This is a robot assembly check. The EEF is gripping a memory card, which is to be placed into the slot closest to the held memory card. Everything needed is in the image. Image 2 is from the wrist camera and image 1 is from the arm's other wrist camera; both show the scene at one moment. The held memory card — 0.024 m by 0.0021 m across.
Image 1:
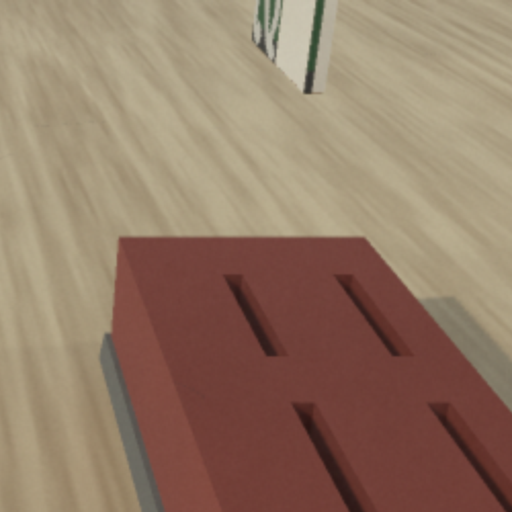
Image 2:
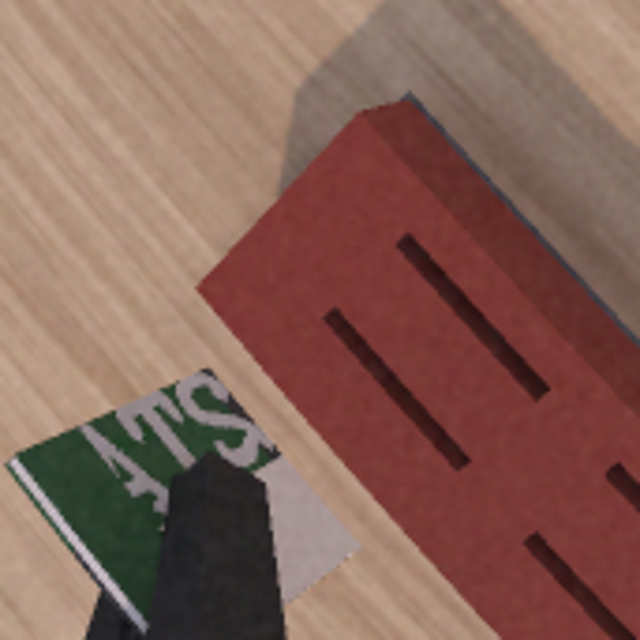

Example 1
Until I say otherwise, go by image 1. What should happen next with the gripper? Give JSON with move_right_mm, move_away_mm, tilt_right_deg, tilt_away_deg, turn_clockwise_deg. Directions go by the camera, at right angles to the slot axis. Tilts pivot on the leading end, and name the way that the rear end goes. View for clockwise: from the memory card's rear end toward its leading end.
{"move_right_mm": 0.1, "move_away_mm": 0.0, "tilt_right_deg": 0, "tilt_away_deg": 0, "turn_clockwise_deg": 0}
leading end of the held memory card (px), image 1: (285, 66)
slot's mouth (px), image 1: (253, 312)
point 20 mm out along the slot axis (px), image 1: (276, 141)
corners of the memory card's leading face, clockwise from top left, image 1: (251, 42), (269, 42), (324, 94), (302, 94)
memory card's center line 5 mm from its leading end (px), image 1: (291, 17)
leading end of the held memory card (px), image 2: (278, 461)
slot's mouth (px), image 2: (395, 389)
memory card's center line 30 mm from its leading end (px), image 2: (108, 562)
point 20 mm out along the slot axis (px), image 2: (316, 438)
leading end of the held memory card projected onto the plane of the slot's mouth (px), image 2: (395, 389)
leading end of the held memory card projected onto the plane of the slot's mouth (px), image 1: (252, 312)
